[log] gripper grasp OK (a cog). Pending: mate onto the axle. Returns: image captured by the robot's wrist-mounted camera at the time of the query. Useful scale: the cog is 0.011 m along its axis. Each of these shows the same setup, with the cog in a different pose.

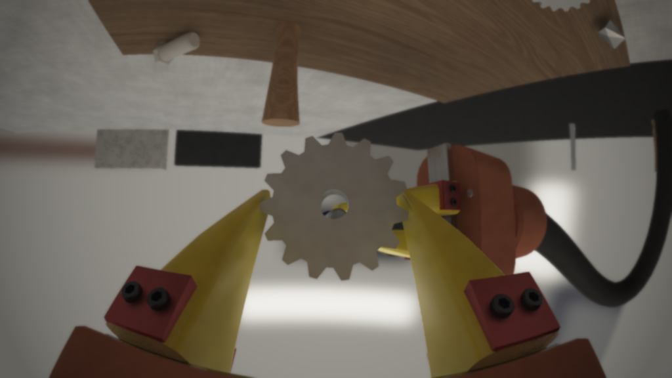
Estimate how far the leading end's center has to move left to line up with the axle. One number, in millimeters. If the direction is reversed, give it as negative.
-3.3

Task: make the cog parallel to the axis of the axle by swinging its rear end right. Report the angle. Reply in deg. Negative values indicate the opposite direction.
8.6

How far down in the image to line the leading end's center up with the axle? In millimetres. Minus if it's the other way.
3.4

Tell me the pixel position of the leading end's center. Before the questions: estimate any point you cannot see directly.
(334, 207)

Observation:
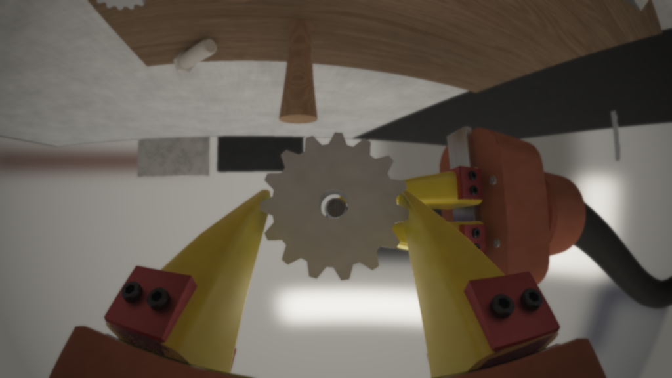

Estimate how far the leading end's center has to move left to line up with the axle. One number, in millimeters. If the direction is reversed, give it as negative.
-0.4

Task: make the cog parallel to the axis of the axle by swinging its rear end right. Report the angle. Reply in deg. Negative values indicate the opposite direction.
-1.4

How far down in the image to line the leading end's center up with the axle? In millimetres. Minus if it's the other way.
0.1

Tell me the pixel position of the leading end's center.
(334, 207)

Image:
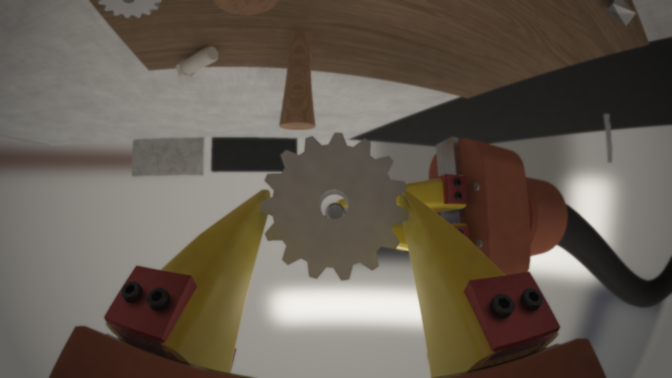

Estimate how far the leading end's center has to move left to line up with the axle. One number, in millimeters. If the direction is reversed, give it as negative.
0.0

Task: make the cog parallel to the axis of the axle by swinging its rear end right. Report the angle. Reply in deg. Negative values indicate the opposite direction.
0.0

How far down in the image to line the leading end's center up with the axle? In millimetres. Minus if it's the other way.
0.0

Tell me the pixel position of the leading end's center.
(334, 207)

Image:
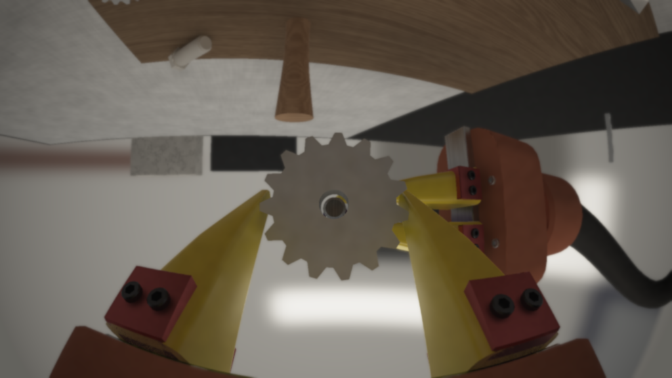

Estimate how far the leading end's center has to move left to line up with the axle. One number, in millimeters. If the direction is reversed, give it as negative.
0.0

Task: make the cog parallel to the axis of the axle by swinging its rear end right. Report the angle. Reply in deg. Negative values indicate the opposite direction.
0.0

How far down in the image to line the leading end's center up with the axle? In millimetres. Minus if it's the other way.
0.1

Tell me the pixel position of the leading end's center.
(334, 207)

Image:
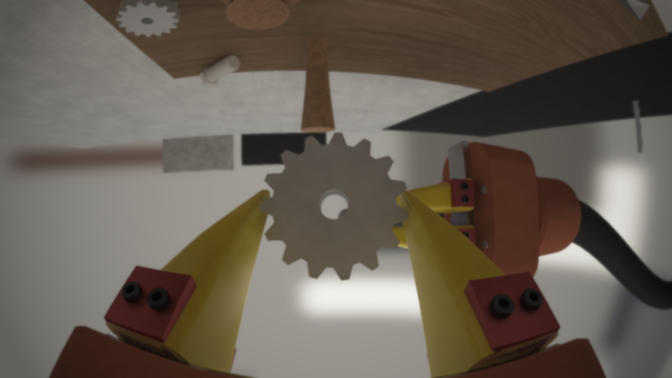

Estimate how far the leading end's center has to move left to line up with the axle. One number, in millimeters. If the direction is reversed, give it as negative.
-1.6

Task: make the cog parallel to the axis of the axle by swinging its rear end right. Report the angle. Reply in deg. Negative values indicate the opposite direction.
-6.9

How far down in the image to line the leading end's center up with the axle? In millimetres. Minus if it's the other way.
2.6

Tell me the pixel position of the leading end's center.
(334, 207)

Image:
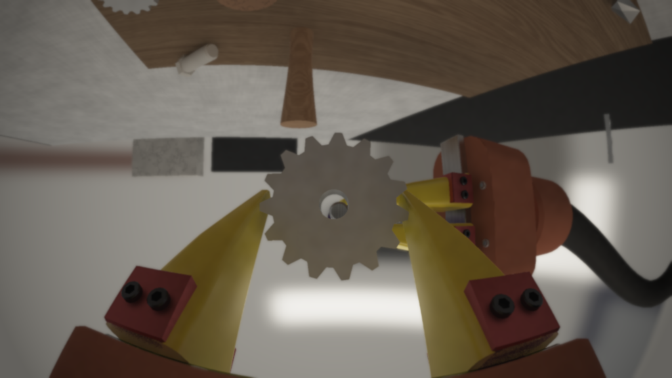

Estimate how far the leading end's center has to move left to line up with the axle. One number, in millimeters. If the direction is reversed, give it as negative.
-1.8

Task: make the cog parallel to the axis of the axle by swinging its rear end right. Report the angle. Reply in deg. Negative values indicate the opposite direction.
0.0

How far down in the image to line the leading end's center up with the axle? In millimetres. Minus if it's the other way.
0.1

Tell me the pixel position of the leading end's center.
(334, 207)

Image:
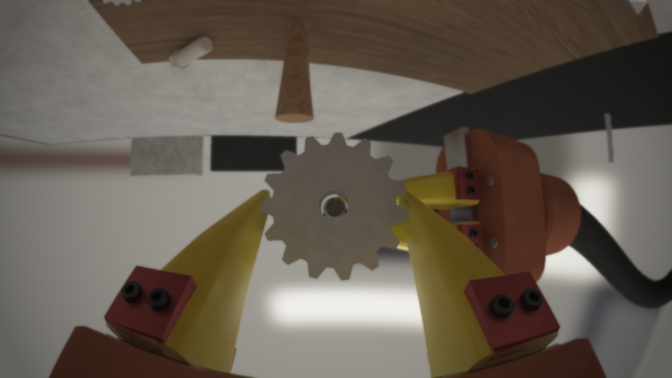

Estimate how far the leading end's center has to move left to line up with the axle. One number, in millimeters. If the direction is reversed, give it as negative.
0.0

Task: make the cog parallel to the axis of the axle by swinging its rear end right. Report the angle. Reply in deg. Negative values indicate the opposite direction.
0.0

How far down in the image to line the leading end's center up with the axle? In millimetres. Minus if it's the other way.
0.0

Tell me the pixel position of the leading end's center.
(334, 207)

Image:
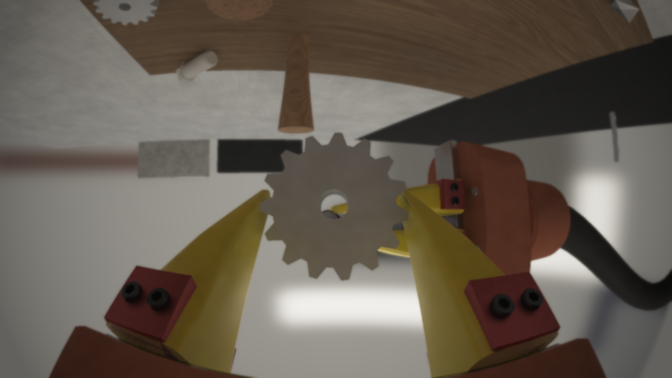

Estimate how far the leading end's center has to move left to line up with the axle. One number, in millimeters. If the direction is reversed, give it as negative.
4.1

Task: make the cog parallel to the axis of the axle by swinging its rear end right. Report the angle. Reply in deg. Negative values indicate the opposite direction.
-1.5

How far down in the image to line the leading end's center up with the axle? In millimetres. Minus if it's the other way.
3.4

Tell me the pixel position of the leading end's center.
(334, 207)
